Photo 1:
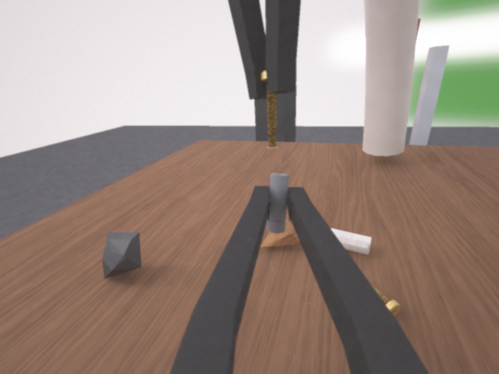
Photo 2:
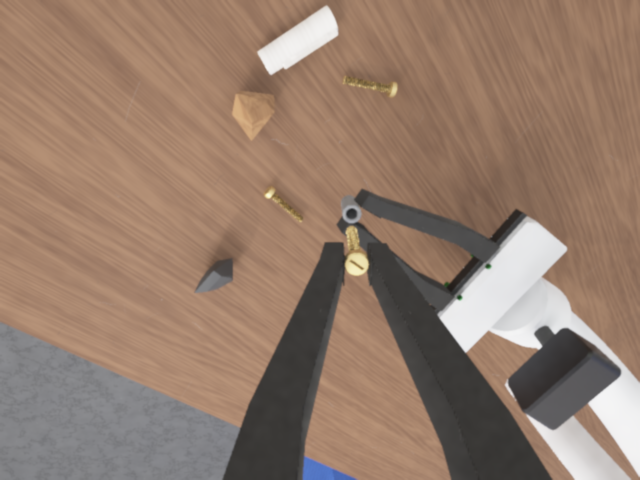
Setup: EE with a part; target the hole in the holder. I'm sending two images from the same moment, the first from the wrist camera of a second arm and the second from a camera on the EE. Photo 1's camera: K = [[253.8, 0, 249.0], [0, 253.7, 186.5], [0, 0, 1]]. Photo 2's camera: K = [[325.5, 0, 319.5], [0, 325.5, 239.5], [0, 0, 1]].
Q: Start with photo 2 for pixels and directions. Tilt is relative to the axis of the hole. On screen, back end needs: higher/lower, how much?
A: Higher, 5°
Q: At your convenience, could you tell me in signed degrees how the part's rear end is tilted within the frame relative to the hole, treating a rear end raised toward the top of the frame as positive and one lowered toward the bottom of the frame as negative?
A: -5°
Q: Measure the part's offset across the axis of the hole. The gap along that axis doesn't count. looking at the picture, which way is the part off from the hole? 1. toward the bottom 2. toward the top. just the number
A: 1
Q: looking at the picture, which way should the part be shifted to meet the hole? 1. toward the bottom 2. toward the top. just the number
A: 2
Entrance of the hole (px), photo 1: (279, 174)
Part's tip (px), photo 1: (272, 148)
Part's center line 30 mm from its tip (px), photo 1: (271, 96)
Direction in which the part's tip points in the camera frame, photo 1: [0.03, 0.98, 0.18]
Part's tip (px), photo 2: (351, 230)
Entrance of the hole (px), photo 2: (351, 214)
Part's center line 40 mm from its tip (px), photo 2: (356, 261)
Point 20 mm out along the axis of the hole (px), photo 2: (354, 222)
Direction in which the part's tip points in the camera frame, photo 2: [0.03, -0.38, 0.92]
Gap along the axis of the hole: 15.6 mm
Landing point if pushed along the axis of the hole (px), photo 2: (350, 223)
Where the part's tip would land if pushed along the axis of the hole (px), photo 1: (270, 174)
